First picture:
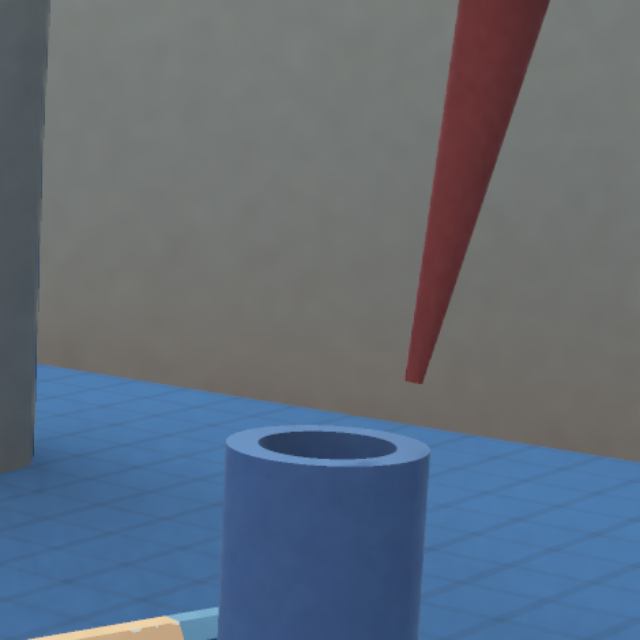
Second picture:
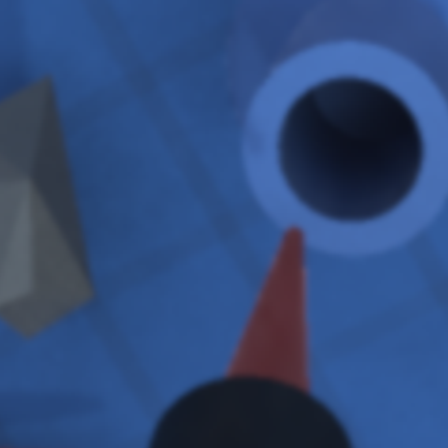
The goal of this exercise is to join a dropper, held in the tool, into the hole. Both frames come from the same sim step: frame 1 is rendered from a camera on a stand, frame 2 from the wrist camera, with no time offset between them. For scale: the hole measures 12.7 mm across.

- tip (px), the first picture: [413, 382]
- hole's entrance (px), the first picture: [327, 444]
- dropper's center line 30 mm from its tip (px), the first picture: [492, 48]
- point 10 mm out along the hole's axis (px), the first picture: [333, 337]
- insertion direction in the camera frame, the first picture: [-0.01, 0.97, 0.24]
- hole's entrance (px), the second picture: [350, 150]
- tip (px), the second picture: [294, 235]
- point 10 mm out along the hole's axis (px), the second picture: [342, 174]
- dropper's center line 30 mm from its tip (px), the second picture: [262, 410]
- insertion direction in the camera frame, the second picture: [0.00, -0.37, 0.93]
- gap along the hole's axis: 6.3 mm
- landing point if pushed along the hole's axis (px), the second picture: [300, 217]
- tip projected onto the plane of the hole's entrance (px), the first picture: [409, 450]
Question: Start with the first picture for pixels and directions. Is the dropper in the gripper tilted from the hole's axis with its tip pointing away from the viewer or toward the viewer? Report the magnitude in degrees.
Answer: toward, 6 degrees
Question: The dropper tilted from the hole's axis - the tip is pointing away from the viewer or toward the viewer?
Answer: toward
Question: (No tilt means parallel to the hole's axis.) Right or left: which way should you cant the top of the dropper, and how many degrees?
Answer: Left, 10 degrees
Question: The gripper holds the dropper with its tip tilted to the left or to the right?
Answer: The tip is tilted to the left.
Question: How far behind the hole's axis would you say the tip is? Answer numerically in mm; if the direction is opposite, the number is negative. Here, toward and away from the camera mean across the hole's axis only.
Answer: -0.9
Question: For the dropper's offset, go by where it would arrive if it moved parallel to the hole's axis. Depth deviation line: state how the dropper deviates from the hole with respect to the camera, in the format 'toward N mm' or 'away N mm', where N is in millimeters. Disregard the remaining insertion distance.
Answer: toward 0.9 mm
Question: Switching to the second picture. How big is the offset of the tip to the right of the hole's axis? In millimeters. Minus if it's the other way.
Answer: -4.5
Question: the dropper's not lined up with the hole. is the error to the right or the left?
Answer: to the left
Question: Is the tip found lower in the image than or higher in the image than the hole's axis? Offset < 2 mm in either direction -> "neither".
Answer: lower
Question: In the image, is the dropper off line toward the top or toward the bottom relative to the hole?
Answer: Toward the bottom
